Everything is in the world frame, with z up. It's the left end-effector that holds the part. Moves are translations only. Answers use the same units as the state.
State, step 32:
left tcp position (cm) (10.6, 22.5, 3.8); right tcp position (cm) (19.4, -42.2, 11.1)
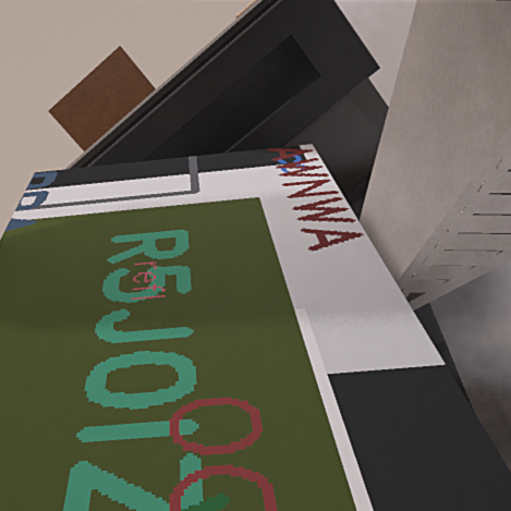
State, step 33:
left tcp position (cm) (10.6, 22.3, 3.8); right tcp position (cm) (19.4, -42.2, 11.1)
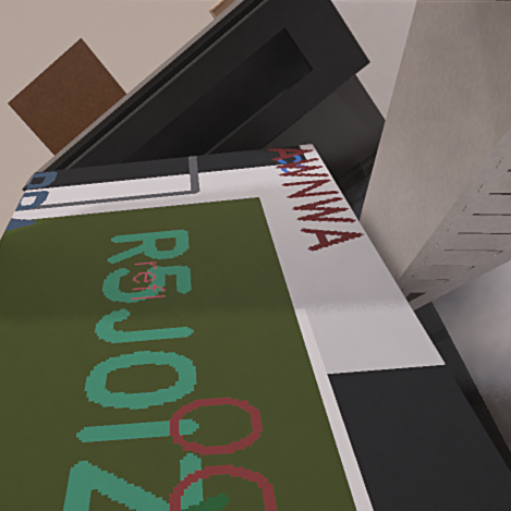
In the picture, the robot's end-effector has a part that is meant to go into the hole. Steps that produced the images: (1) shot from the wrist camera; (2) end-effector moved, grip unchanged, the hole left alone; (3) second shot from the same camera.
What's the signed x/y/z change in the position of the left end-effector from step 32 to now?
(0.0, -0.2, 0.0)

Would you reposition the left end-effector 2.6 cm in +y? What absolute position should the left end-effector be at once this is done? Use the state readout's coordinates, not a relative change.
(10.6, 24.9, 3.8)
